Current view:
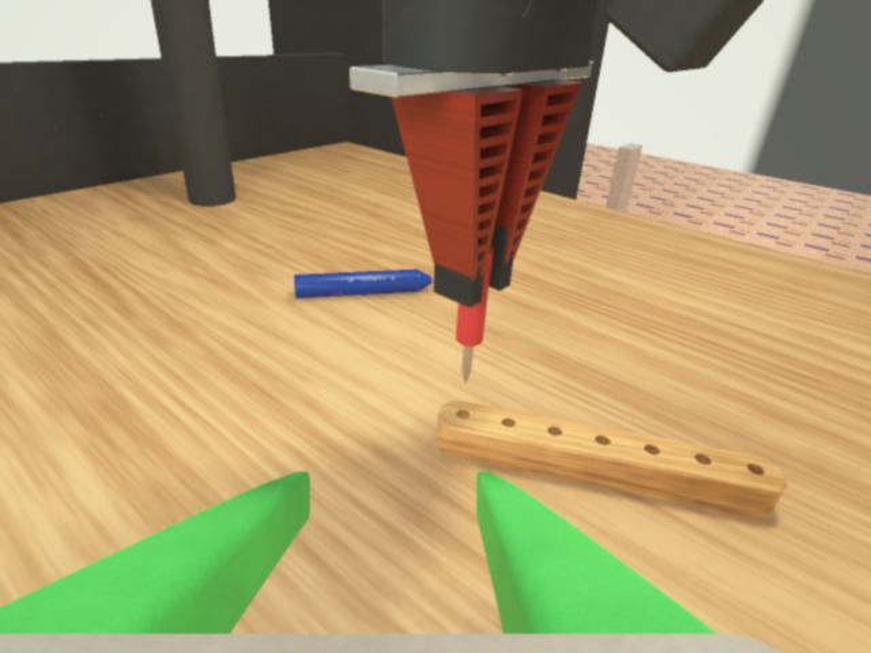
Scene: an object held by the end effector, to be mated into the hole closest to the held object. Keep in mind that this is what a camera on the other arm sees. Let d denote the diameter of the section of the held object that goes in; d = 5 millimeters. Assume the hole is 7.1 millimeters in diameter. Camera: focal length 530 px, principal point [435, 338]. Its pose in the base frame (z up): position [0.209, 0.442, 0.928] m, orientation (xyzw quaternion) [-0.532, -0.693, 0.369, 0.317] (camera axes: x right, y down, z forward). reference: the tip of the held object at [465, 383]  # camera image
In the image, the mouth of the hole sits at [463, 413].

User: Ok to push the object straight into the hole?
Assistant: Yes. It's lined up and straight, so guide it straight in.
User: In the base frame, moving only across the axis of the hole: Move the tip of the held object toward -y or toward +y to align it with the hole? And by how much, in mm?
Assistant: 0.6 mm +y
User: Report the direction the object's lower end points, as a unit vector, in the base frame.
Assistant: [0.00, 0.00, -1.00]
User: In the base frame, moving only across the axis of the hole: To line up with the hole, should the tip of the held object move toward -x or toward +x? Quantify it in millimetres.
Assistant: 0.3 mm +x
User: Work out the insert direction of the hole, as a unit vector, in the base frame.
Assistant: [0.00, 0.00, -1.00]
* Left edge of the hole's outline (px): [456, 412]
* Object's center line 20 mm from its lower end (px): [468, 348]
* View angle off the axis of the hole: 50 deg
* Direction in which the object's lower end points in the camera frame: [-0.05, 0.85, 0.53]
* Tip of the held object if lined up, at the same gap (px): [466, 383]
